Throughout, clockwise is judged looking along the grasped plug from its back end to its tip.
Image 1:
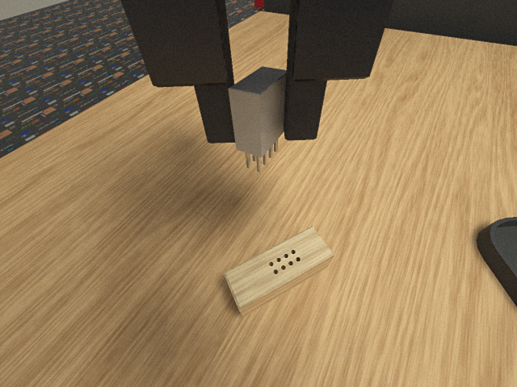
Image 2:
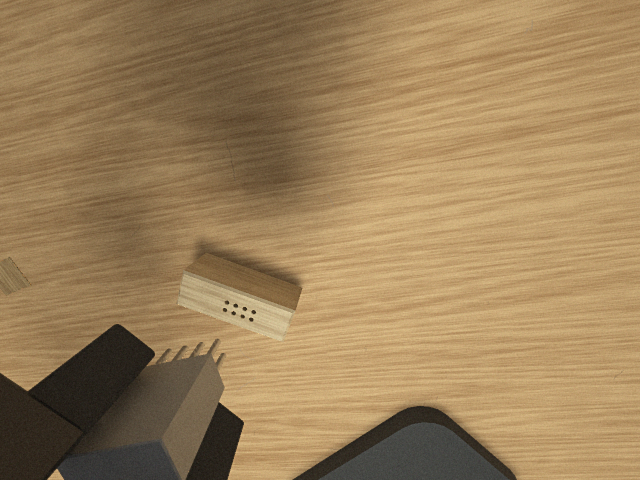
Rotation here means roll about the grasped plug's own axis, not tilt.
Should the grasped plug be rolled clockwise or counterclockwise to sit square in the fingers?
counterclockwise
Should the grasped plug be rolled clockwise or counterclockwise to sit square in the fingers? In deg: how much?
counterclockwise, 30.1°
